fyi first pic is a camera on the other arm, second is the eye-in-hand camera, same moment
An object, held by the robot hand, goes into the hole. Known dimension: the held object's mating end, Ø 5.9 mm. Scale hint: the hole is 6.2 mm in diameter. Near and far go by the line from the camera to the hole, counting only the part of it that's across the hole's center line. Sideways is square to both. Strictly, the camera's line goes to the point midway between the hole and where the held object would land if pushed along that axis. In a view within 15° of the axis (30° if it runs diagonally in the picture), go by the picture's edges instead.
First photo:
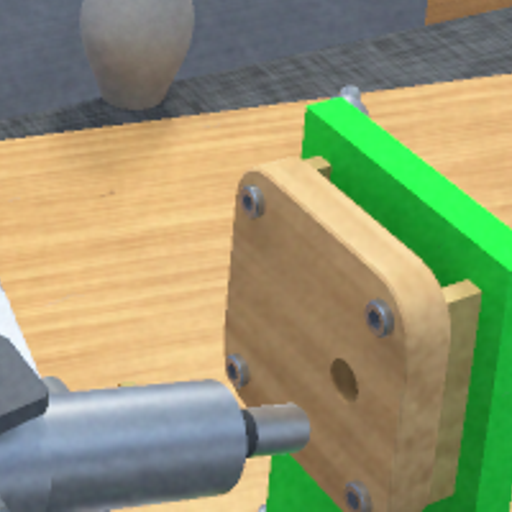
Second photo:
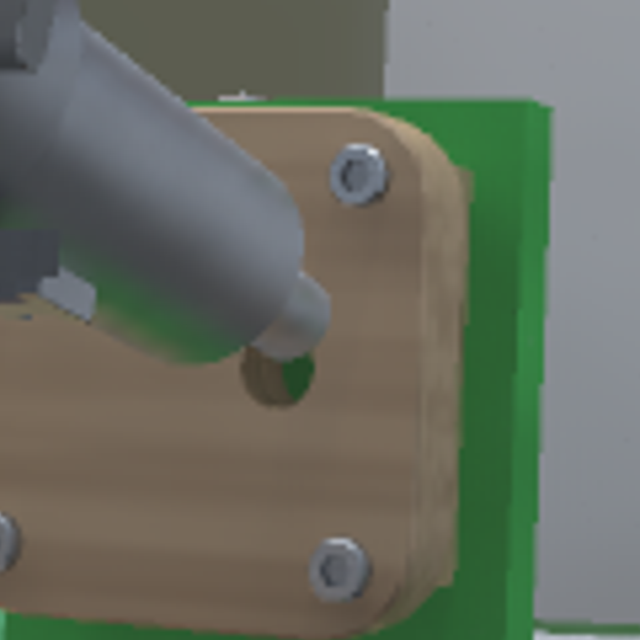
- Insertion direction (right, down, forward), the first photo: [0.86, -0.12, 0.50]
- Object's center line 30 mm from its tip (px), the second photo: (59, 164)
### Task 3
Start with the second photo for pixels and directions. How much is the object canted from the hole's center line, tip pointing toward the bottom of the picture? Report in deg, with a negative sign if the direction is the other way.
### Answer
+14.1
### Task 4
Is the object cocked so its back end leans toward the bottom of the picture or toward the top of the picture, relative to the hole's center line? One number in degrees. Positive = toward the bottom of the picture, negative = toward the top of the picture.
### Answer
-14.1
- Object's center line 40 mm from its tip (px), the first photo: (28, 457)
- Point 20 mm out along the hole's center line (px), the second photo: (138, 363)
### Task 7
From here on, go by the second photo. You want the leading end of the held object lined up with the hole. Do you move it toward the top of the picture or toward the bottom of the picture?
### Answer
Down
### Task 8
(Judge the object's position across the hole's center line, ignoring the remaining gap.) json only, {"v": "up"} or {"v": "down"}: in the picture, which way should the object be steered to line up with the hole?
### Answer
{"v": "down"}
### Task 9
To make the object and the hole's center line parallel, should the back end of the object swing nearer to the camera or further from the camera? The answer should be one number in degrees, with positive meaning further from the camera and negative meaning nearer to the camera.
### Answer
-0.4
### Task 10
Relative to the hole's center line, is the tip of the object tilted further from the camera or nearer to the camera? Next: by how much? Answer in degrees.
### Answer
Nearer, 0.4°
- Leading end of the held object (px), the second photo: (295, 320)
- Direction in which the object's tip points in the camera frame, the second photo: [0.32, 0.35, 0.88]
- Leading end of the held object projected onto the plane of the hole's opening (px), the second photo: (377, 327)
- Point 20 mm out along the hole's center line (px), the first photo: (219, 425)
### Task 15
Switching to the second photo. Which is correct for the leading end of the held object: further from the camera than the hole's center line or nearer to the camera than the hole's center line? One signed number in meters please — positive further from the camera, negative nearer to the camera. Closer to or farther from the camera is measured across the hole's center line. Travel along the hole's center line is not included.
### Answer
-0.0081
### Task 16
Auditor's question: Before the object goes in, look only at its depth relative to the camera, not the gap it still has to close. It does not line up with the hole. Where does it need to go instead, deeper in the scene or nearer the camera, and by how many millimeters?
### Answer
Deeper in the scene, 8.1 mm
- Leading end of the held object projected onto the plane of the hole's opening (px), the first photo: (382, 396)
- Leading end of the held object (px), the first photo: (297, 427)
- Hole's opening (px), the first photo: (344, 381)
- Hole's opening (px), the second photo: (277, 368)
